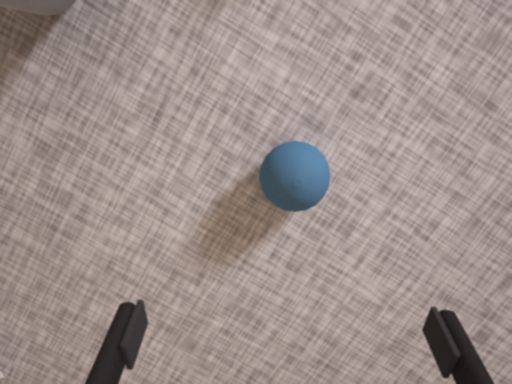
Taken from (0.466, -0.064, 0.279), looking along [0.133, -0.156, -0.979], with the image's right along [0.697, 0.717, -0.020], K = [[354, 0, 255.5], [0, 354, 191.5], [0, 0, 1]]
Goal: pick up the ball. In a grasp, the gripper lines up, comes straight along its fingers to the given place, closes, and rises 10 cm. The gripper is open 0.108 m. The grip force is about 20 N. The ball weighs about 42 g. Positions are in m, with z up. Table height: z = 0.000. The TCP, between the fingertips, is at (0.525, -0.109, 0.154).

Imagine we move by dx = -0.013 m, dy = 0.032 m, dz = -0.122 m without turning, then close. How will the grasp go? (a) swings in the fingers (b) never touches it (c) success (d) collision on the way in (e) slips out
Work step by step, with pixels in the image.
Open fingertips: (218, 179) and (371, 182)
Their height above the table: 0.032 m
Way in: clear.
The fingers overlap it by 0.018 m from their tips.
Width at the pads: 0.048 m
Once gripped, the pads press on it about 15° from head-on.
Weight: about 42 g
Center of mass: (294, 176)
The pads can hold that.
Answer: c

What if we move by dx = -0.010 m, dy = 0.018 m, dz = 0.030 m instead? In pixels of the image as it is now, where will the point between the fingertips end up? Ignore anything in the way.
(313, 308)

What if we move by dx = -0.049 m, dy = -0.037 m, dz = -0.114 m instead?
(188, 213)

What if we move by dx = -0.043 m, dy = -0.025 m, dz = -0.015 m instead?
(170, 264)
